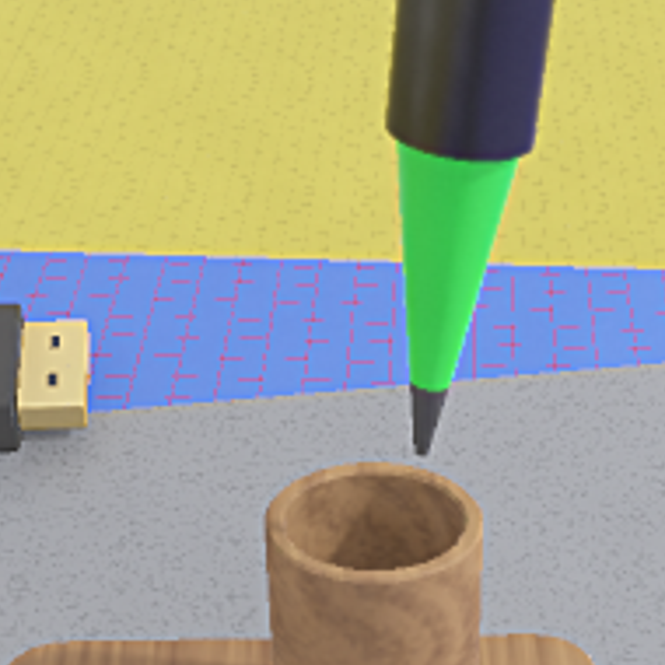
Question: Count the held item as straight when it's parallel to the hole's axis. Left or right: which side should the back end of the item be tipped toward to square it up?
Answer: Left
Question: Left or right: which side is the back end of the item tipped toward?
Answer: Right
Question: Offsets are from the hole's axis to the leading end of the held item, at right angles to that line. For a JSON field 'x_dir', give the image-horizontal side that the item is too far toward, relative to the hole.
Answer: right
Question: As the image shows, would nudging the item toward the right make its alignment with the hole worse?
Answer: Yes
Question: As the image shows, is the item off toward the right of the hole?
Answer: Yes
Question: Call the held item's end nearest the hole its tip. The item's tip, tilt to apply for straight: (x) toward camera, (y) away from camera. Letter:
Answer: y
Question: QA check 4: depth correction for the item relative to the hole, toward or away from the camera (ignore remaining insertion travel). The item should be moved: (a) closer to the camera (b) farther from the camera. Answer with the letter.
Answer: b
